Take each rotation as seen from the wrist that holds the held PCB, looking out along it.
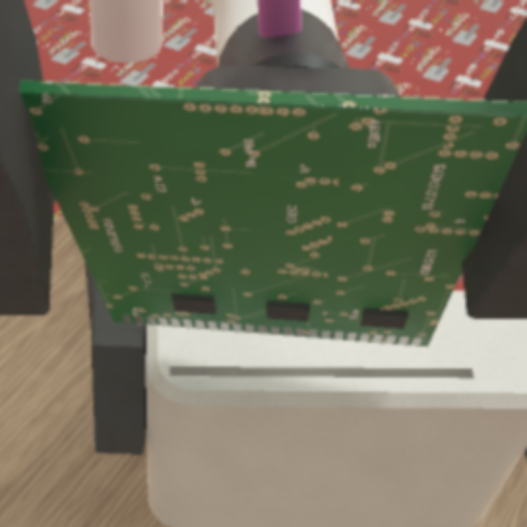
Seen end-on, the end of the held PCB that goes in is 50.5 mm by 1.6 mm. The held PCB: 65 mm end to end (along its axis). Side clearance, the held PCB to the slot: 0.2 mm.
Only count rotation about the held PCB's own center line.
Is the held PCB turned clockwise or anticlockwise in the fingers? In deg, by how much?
7 deg clockwise
